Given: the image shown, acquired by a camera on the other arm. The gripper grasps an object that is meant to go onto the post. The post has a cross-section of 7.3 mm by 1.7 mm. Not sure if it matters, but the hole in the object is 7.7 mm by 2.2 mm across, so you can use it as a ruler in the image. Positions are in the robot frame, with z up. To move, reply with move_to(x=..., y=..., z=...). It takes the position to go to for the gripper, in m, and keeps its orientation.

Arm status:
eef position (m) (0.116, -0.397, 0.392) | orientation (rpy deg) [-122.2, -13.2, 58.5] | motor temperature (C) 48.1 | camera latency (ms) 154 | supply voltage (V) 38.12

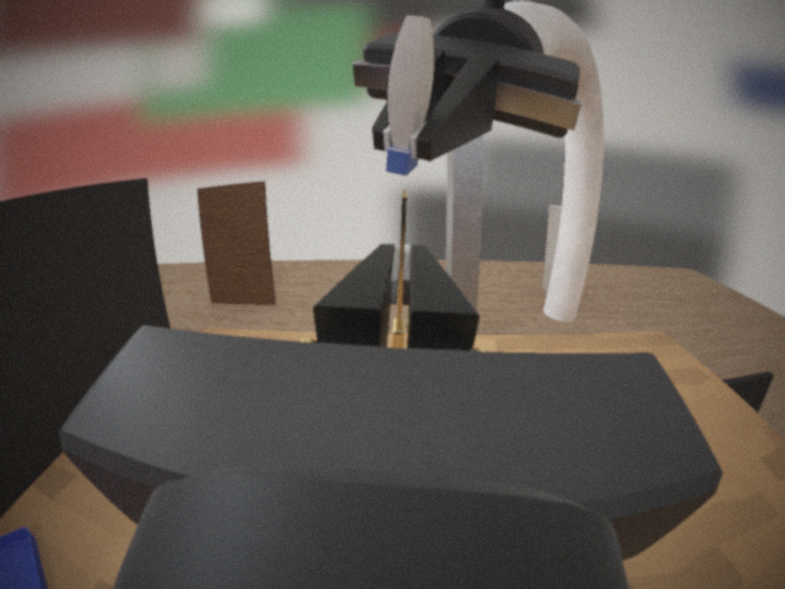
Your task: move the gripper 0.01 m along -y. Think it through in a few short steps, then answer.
Now at (0.116, -0.397, 0.392)
Move by (0.000, -0.010, 0.000)
x: 0.116 + 0.000 = 0.116
y: -0.397 - 0.010 = -0.407
z: 0.392 + 0.000 = 0.392
Answer: move_to(x=0.116, y=-0.407, z=0.392)
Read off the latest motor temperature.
48.1 C
